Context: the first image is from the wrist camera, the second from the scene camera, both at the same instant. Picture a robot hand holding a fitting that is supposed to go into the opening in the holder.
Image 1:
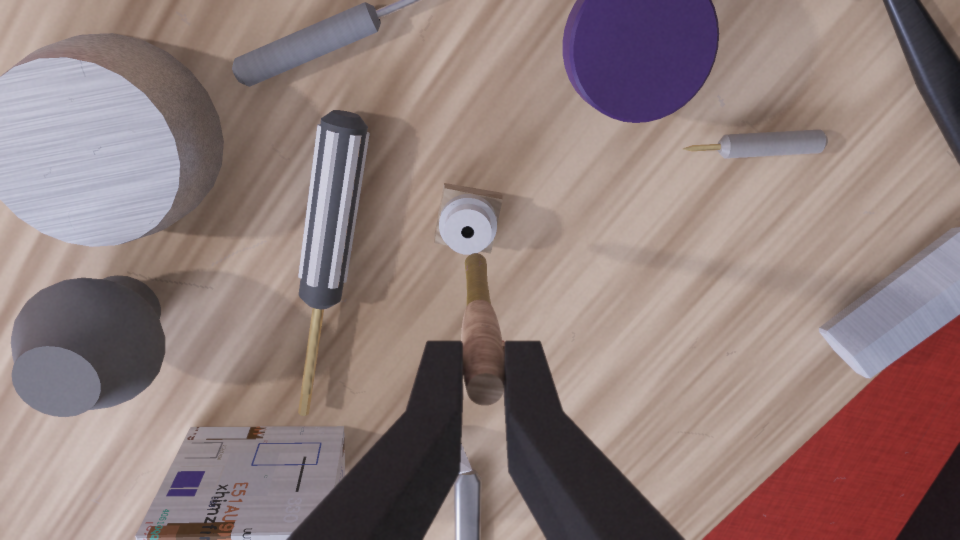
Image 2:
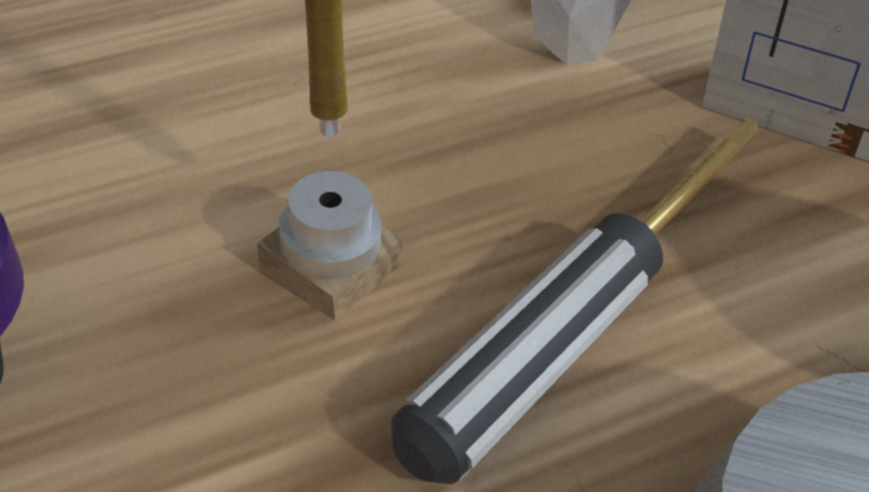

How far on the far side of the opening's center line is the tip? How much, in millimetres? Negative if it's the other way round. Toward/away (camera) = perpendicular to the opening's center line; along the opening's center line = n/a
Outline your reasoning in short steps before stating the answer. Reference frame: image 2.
Image 2: tip at (330, 132), opening at (330, 199)
Image 1: tip at (475, 257), opening at (467, 232)
Let g be the gap along the axis, d the offset away from image 2's camera, and s the offset to the right in image 2
s ≈ -0.1 mm
In image 2 it looks 12.5 mm out along the axis: 0.71 g + 0.71 d = 12.5
In image 1 it looks 2.8 mm across the axis (right is positive): 0.57 d - 0.82 s = 2.8
Solving: g = 12.8 mm, d = 4.8 mm
Answer: 4.8
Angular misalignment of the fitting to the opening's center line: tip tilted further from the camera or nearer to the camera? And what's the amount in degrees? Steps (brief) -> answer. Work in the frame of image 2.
If it were straight, the fitting would be seen about 49° from end-on
It's seen about 48° from end-on
Its back end leans 49 - 48 = 1° nearer to the camera, so its tip points further from the camera
Answer: further, 1°
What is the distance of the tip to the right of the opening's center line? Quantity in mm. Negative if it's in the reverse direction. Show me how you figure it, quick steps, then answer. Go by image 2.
Tip at (330, 132), opening at (330, 199)
Gap along the axis ≈ 12.9 mm
Pushed straight in, it lands at (329, 182)
Its miss has a component of 0.7 px to the left
Scale that way ≈ 5.23 px/mm
Offset = 0.7 / 5.23 = 0.1 mm
Answer: -0.1
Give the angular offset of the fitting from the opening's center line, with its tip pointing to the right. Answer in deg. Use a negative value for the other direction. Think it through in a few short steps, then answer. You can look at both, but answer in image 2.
Tip at (330, 132)
20 mm back along its center line: (325, 43)
If it were straight, that would be at (330, 43)
The difference has a component of 4.8 px to the left
At about 5.9 px/mm, that's 4.8 / 5.9 = 0.8 mm
Its back end leans asin(0.8 / 20) = 2° that way, so its tip points to the right
Answer: 2
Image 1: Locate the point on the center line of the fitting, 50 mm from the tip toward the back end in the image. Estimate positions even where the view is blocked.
(480, 324)
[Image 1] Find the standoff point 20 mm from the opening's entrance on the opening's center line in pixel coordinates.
(466, 253)
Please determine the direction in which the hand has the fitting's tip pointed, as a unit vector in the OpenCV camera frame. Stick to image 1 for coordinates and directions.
[-0.03, -0.35, 0.94]
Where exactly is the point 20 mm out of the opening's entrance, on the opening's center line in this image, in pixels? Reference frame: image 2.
(330, 119)
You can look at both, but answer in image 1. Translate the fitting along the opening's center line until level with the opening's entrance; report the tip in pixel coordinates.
(475, 243)
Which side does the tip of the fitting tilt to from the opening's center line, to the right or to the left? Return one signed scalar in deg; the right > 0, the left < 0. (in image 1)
-2
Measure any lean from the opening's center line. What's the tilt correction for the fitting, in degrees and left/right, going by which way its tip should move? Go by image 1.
2° right
